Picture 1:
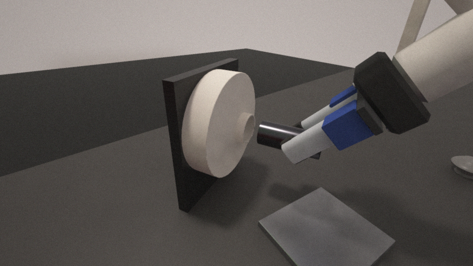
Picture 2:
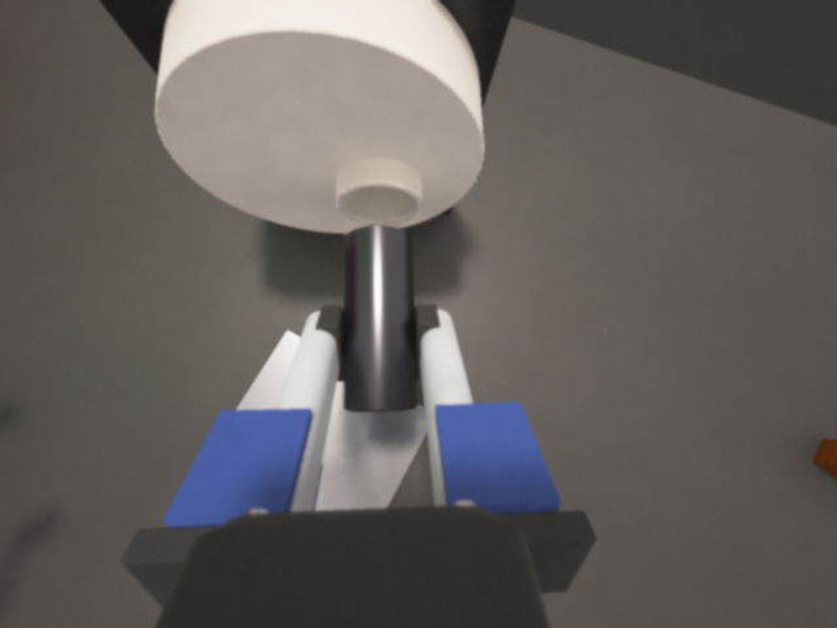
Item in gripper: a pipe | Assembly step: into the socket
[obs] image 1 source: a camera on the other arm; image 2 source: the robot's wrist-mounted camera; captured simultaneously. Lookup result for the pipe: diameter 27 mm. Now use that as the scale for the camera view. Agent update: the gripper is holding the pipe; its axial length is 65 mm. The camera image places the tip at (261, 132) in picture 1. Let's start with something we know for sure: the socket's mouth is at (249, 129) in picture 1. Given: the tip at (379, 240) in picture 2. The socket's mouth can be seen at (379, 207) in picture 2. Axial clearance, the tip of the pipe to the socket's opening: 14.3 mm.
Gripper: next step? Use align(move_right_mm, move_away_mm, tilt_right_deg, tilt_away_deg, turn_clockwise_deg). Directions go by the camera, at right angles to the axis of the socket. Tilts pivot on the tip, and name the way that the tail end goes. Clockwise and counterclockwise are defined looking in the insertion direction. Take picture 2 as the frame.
align(0.2, 0.0, 0, 0, 0)
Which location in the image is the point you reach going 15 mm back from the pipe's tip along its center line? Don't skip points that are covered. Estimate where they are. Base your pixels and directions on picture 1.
(274, 135)
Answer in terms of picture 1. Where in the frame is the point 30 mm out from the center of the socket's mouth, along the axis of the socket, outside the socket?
(274, 135)
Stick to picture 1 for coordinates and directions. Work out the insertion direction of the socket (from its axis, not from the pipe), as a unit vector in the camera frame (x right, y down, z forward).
[-0.90, -0.23, 0.37]
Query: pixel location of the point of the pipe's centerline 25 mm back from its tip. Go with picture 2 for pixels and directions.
(379, 301)
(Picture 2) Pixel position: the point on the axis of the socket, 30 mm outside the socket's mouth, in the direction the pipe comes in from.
(380, 277)
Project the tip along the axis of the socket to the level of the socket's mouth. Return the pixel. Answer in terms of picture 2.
(379, 207)
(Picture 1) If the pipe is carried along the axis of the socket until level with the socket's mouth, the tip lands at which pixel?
(249, 129)
